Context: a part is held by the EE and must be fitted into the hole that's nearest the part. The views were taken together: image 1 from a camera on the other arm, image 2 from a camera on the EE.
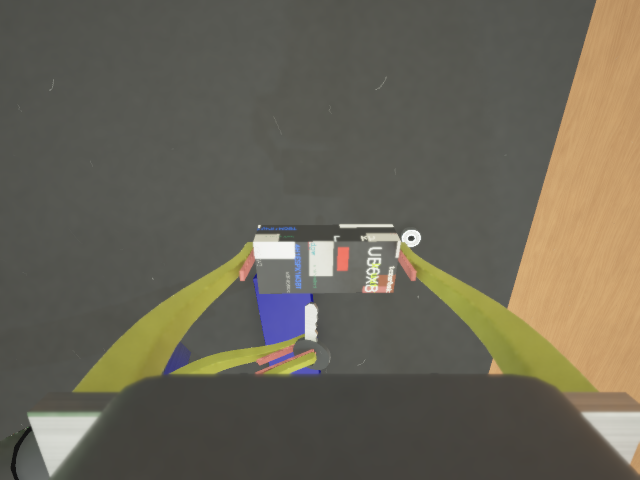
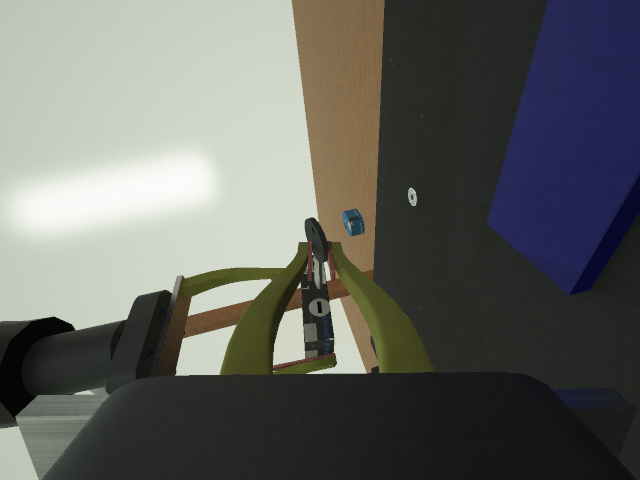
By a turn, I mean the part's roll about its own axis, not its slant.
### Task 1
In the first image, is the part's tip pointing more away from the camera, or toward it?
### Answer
toward
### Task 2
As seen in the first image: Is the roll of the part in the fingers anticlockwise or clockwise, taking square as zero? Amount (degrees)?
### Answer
clockwise, 25.0 deg
